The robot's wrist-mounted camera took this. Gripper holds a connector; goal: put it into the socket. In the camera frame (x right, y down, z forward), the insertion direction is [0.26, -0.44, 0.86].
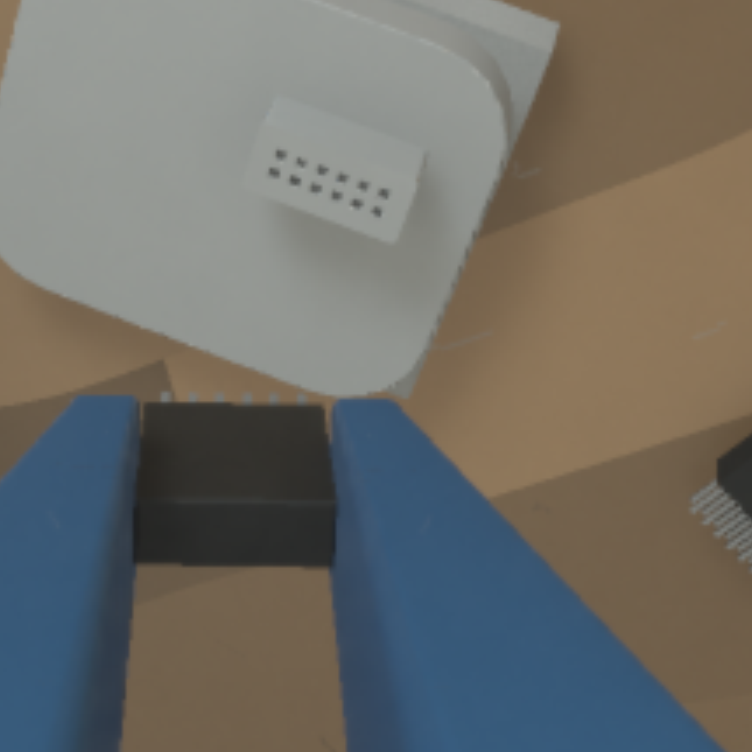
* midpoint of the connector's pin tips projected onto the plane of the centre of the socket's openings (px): (327, 190)
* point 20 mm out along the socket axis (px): (291, 270)
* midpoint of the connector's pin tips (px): (233, 409)
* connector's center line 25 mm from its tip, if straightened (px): (159, 576)

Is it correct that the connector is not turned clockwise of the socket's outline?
Yes

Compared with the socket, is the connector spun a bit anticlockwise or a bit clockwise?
anticlockwise
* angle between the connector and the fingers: 0 degrees

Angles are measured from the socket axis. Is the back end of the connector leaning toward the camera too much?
Yes

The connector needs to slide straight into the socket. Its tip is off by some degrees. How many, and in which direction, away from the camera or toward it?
18 degrees, away from the camera.

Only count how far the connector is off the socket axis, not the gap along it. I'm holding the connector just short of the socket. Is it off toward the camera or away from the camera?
It's off away from the camera.
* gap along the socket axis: 45 mm

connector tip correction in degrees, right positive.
9

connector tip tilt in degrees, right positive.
-9
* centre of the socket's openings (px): (328, 184)
